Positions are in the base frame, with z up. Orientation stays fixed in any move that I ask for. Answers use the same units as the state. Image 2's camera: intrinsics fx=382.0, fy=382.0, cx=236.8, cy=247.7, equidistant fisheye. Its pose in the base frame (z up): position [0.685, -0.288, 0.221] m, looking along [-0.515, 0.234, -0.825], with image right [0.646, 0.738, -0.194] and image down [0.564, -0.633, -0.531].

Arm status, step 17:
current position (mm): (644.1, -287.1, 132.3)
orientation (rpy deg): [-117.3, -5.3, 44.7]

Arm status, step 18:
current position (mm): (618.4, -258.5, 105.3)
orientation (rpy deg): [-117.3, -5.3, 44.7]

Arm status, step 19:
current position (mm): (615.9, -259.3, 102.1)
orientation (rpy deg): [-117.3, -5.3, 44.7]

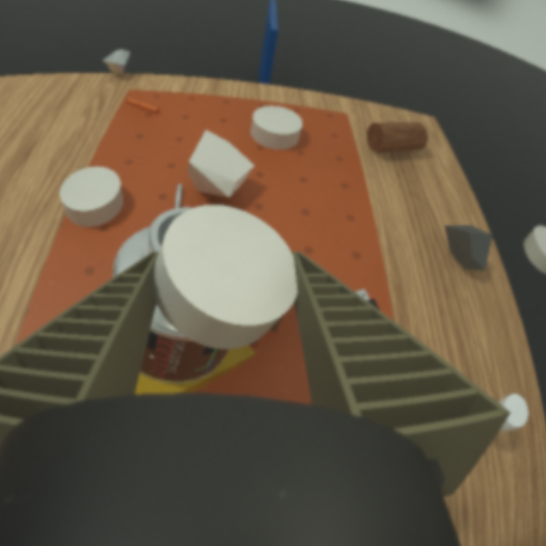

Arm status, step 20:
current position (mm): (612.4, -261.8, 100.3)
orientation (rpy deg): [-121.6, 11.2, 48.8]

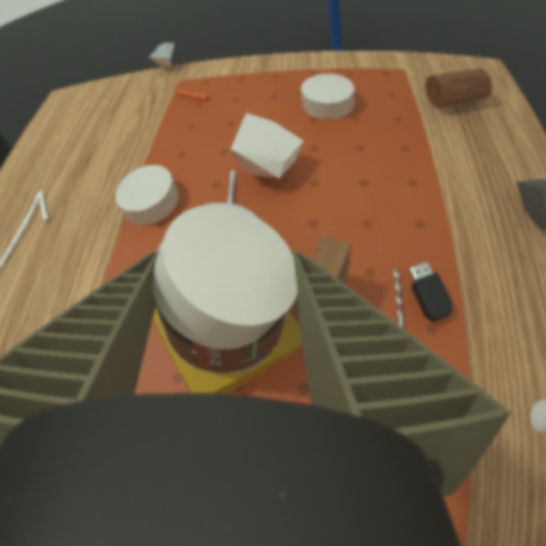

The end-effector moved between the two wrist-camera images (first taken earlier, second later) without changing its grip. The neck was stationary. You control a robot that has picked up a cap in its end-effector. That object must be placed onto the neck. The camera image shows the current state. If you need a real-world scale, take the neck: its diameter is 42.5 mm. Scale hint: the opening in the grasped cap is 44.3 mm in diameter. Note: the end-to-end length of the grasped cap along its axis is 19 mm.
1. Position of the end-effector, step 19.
(615.9, -259.3, 102.1)
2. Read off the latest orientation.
[-121.6, 11.2, 48.8]
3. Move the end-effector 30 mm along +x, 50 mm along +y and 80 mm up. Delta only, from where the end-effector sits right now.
(30.0, 50.0, 80.0)
